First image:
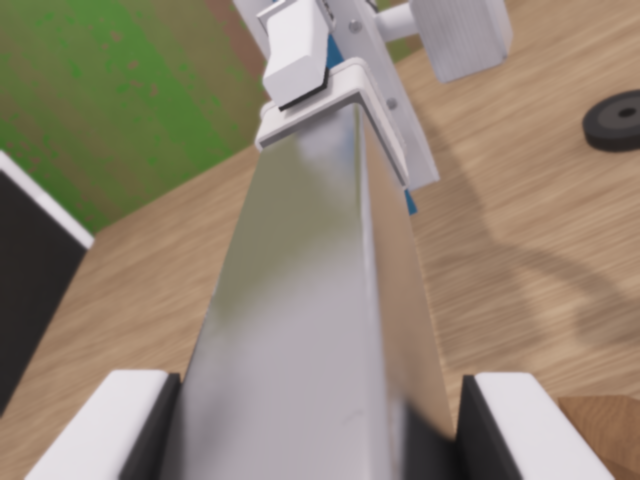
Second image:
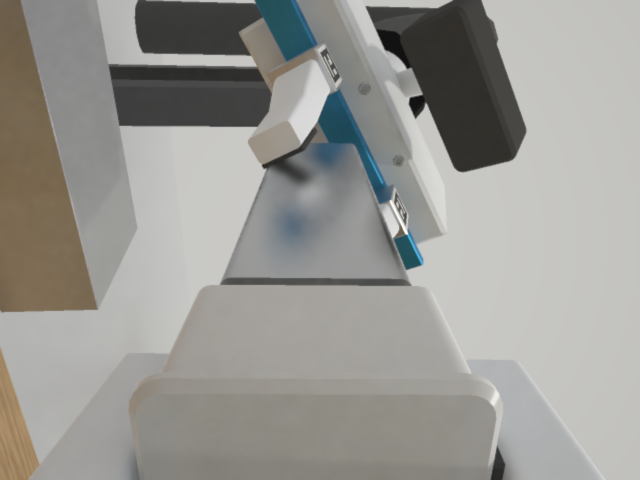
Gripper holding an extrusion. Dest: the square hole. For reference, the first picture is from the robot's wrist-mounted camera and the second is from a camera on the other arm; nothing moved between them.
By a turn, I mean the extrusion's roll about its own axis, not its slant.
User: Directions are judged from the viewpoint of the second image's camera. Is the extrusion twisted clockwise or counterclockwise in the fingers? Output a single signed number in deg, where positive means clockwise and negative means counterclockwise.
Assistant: 28.6
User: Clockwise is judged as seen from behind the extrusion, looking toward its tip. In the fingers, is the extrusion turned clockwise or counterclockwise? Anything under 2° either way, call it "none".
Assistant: counterclockwise
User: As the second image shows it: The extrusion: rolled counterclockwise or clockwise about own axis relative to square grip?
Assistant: clockwise
